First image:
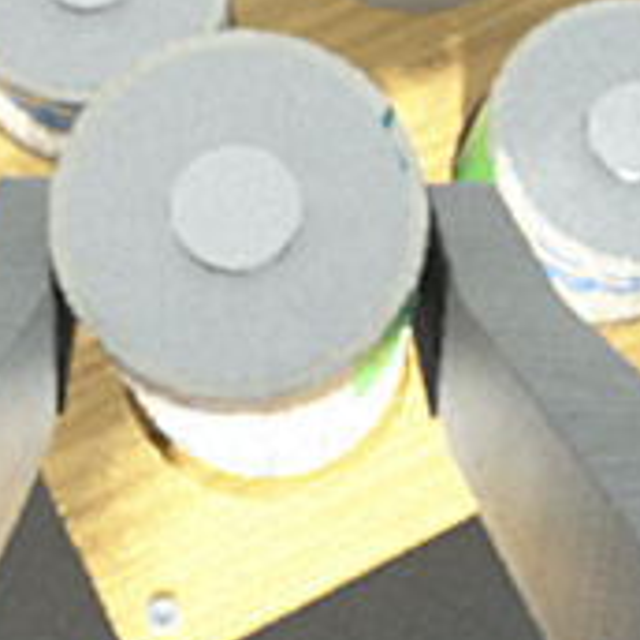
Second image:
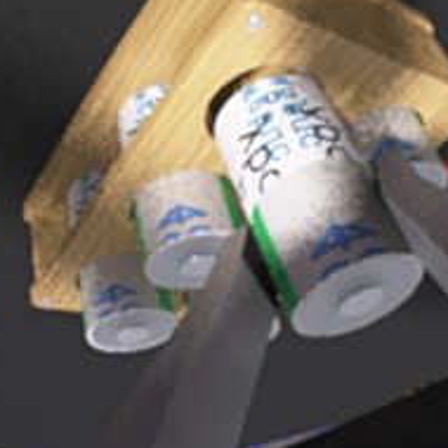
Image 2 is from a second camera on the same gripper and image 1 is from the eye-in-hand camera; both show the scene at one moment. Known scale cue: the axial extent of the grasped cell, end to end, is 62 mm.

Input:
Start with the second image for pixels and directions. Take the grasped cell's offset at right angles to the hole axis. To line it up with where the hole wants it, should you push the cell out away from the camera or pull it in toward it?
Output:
Pull in
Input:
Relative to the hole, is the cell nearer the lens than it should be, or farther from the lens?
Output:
Farther
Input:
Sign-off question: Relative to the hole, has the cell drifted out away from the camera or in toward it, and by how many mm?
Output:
Out away from the camera, 1.5 mm
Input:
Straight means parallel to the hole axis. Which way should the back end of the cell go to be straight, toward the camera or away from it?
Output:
Away from the camera, by 2°.
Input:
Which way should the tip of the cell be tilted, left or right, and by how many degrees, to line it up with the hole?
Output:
Right, 4 degrees
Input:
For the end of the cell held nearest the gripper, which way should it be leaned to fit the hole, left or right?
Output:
left
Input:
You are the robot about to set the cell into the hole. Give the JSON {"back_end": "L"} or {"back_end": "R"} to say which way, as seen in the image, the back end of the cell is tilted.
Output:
{"back_end": "R"}
